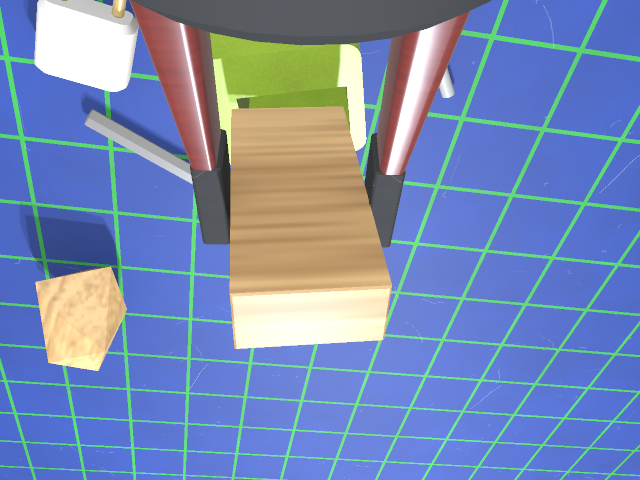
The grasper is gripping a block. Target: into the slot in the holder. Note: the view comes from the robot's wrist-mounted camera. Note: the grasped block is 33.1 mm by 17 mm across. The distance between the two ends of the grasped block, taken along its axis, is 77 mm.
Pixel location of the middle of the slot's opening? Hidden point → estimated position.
(295, 115)
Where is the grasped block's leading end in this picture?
(287, 131)
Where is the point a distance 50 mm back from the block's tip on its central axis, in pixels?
(300, 237)
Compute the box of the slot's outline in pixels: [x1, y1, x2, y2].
[236, 86, 350, 142]
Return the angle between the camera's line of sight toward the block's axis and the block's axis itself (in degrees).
31°
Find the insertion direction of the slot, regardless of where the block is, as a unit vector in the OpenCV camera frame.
[-0.05, -0.78, 0.63]
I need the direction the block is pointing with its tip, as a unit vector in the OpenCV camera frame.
[-0.10, -0.64, 0.76]
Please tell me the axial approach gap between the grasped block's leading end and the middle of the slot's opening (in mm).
11 mm
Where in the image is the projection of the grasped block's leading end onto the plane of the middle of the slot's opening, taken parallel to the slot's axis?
(287, 107)
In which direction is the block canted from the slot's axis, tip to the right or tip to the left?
left
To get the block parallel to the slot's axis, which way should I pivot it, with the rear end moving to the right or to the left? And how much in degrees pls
left, 3°
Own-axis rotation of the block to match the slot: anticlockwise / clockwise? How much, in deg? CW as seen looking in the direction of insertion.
anticlockwise, 9°
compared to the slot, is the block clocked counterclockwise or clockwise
clockwise
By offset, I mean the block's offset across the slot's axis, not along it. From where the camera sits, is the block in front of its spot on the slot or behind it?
in front
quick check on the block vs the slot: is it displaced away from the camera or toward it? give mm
toward the camera, 3 mm
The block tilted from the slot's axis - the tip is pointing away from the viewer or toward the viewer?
away
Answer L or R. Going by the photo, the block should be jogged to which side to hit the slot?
R
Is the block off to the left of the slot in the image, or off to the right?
It's off to the left.
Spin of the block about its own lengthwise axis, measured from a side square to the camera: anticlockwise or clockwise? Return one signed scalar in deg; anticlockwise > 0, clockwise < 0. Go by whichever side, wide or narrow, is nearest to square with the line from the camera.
-6
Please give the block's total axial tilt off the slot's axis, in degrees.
11°
